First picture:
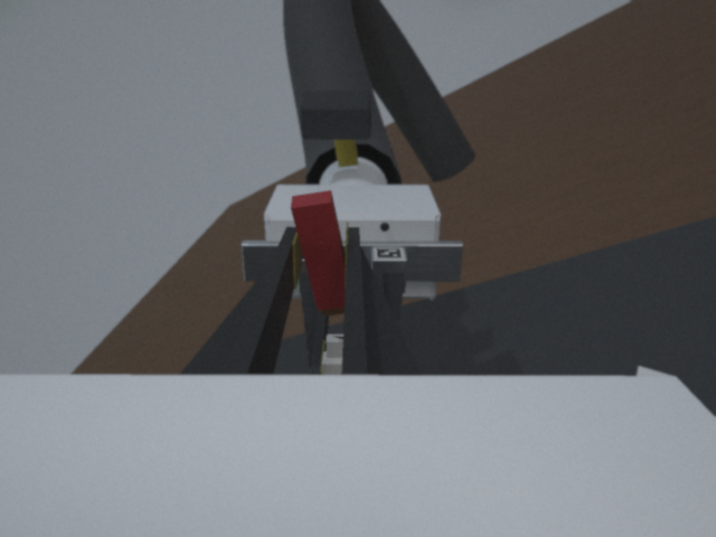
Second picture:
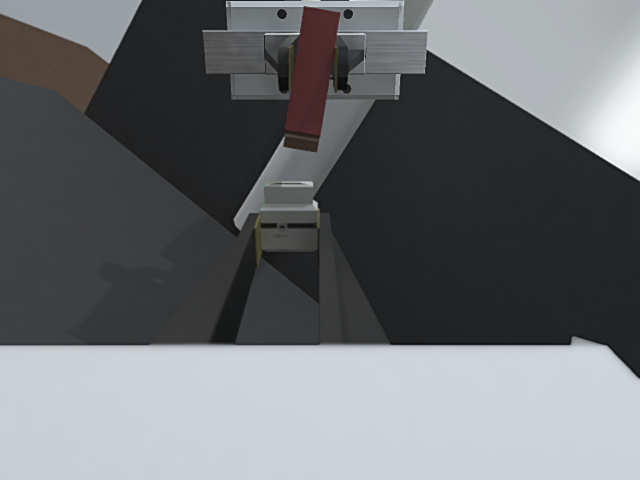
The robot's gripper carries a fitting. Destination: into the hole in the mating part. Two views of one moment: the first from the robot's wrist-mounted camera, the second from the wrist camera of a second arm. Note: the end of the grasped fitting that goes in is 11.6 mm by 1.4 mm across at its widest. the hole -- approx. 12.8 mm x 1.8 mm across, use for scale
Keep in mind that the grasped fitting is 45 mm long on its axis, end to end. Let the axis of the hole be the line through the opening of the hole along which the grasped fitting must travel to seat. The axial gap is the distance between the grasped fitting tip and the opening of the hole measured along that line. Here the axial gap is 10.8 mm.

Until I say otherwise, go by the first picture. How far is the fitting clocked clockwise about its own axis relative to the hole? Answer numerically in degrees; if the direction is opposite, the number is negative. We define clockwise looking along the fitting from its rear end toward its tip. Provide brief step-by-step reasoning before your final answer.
Across its tip, its midline runs from (323, 315) to (353, 311)
Matched to the hole, that would run from (323, 315) to (353, 311)
So it's rolled about 0°
Final answer: 0

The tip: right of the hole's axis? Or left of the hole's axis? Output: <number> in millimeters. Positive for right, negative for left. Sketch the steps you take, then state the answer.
Tip at (338, 313), hole at (350, 337)
Gap along the axis ≈ 10.8 mm
Pushed straight in, it lands at (338, 341)
Its miss has a component of 11.4 px left
Scale that way ≈ 2.89 px/mm
Offset = 11.4 / 2.89 = 3.9 mm
Final answer: -3.9

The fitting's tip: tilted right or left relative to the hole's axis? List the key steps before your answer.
Tip at (338, 313)
30 mm back along its center line: (321, 240)
If it were straight, that would be at (337, 227)
The difference has a component of 16.1 px left
At about 3.2 px/mm, that's 16.1 / 3.2 = 5.0 mm
Its rear end leans asin(5.0 / 30) = 10° that way, so its tip points right
Final answer: Right

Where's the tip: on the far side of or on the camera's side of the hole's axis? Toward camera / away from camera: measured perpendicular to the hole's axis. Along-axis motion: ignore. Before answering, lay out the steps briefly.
The first picture: tip at (338, 313), hole at (350, 337)
The second picture: tip at (300, 149), hole at (288, 183)
Let g be the gap along the axis, d the offset away from the first picture's camera, and s the offset to the right in the first picture
s ≈ -3.9 mm
In the first picture it looks 8.2 mm out along the axis: 0.89 g + 0.46 d = 8.2
In the second picture it looks 11.2 mm out along the axis: 0.96 g - 0.28 d + 0.01 s = 11.2
Solving: g = 10.8 mm, d = -3.1 mm
Final answer: Camera's side

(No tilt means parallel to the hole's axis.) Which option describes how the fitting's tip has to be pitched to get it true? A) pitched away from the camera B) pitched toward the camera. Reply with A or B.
B

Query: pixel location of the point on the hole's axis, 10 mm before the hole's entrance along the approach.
(350, 311)

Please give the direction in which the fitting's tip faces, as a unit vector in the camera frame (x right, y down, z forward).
[0.16, 0.79, 0.59]

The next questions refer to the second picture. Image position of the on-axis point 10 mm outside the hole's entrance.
(288, 154)

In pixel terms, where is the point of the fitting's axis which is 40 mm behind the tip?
(319, 28)

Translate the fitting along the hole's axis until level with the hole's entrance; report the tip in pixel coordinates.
(300, 181)

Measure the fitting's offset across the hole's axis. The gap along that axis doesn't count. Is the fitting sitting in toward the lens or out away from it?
out

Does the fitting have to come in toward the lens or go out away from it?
in
